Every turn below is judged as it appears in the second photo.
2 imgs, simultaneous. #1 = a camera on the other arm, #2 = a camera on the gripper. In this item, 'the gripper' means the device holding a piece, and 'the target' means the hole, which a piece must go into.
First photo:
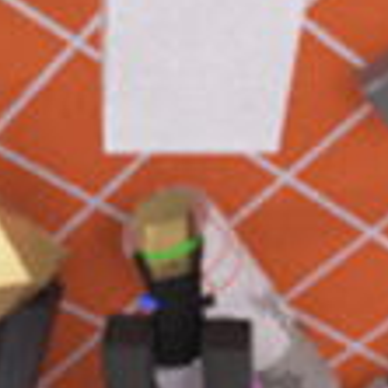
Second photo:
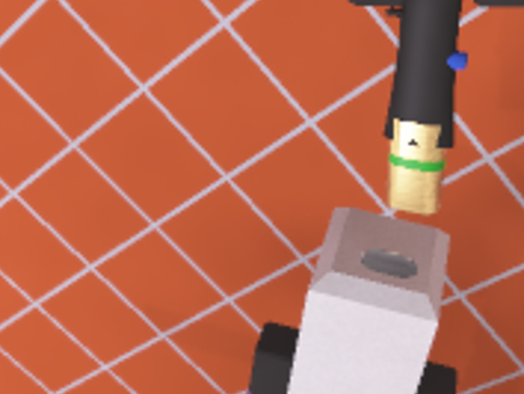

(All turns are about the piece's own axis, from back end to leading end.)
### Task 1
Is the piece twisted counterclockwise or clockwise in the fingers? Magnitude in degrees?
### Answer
Clockwise, 23°
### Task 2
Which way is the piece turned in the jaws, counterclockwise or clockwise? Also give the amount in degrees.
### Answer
Clockwise, 23°
